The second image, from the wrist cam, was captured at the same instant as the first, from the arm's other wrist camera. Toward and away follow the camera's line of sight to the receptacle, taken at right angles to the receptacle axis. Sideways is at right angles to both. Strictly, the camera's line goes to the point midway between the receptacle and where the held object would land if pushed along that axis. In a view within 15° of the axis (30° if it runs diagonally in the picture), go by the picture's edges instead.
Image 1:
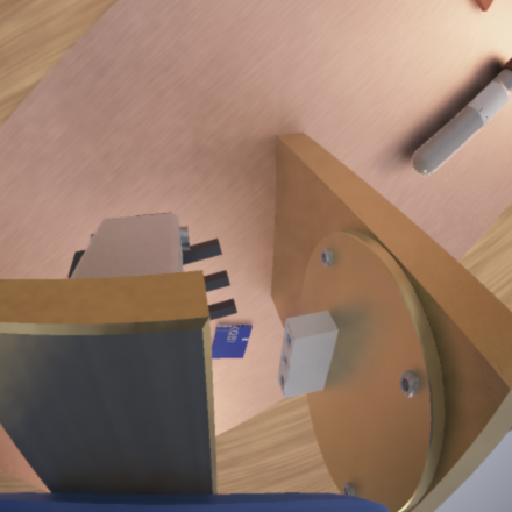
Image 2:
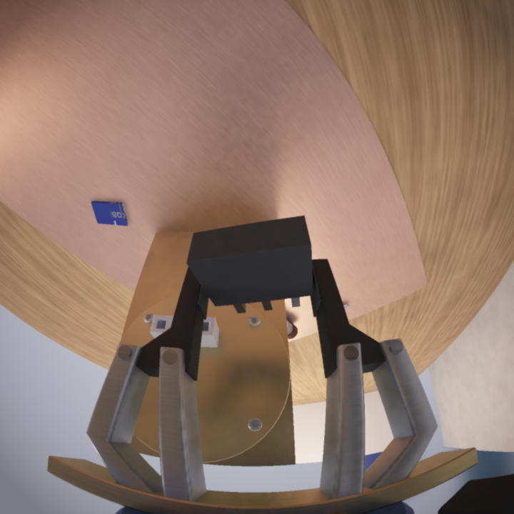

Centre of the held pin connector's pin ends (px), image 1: (228, 277)
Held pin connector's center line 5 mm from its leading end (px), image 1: (212, 282)
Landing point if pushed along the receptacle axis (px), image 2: (266, 327)
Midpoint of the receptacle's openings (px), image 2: (181, 325)
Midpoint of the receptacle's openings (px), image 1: (284, 360)

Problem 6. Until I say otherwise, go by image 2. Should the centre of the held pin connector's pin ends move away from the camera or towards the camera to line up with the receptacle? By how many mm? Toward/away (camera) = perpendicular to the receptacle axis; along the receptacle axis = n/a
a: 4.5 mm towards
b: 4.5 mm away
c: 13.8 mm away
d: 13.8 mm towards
c
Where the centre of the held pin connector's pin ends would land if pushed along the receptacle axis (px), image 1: (296, 268)
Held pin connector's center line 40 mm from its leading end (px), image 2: (248, 244)
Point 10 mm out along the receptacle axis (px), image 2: (176, 316)

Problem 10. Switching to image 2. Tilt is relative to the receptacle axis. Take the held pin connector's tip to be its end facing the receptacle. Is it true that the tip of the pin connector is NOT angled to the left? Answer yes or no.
yes

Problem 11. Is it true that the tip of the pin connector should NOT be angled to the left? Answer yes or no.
no
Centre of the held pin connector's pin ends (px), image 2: (268, 306)
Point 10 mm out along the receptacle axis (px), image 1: (258, 365)
